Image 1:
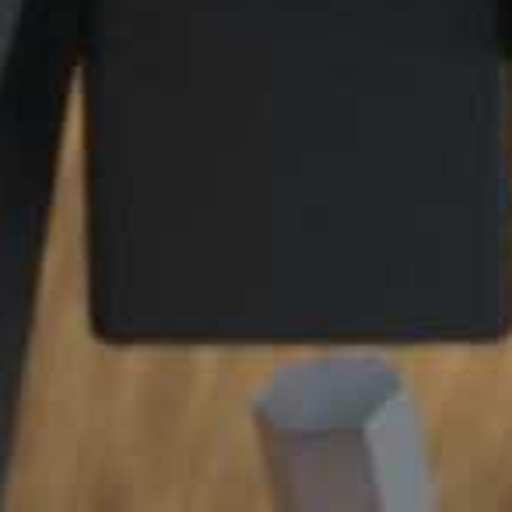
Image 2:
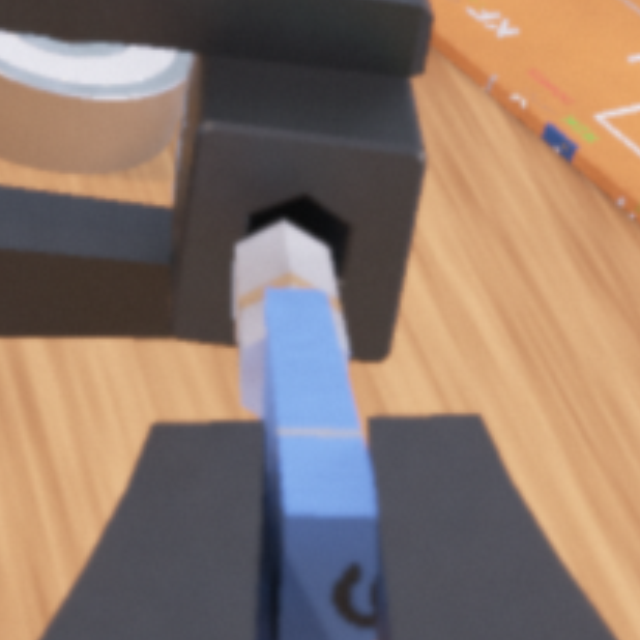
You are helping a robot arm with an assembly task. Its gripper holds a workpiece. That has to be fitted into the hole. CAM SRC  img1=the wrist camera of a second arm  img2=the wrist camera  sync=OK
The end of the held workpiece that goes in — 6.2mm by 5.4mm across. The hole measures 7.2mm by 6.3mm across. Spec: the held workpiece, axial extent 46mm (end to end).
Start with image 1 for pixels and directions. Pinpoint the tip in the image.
(329, 392)

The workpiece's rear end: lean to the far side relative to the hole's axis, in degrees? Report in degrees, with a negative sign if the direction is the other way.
-0.5

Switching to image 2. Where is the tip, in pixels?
(280, 270)

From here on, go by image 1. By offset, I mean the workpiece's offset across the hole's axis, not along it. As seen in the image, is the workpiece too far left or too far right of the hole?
Too far right

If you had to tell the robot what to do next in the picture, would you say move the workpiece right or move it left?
I'd say move it left.

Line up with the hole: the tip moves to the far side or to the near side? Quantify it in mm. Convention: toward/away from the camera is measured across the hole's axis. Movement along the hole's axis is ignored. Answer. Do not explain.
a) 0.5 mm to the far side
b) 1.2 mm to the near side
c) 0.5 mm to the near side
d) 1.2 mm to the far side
d

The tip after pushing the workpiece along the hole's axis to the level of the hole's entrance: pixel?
(327, 269)

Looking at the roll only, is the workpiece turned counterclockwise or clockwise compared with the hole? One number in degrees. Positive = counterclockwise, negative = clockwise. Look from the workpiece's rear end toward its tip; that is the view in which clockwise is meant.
+5.3

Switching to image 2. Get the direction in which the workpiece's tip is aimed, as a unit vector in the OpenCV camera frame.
[-0.03, -0.25, 0.97]

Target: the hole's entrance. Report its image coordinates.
(295, 248)

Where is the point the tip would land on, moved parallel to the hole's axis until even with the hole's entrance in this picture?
(278, 231)

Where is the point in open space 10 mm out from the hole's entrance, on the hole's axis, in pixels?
(301, 328)

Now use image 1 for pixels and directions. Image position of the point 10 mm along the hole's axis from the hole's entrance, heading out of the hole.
(304, 490)

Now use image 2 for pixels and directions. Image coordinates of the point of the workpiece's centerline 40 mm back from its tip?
(318, 556)

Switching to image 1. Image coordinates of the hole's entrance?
(300, 254)

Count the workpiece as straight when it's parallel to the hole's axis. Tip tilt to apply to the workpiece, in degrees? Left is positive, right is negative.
-10.3°
